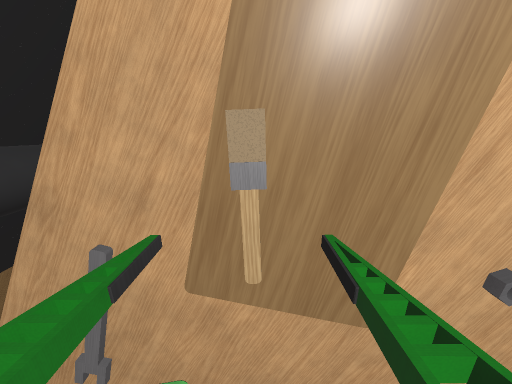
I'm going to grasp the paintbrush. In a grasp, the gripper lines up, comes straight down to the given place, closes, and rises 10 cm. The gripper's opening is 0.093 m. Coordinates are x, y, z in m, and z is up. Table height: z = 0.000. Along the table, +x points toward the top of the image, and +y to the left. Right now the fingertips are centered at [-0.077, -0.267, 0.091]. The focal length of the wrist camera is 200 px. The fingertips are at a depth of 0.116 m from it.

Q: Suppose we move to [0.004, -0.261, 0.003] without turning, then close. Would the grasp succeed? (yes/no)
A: yes

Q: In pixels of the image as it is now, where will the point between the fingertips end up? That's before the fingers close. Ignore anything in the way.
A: [240, 110]

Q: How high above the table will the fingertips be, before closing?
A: 0.003 m
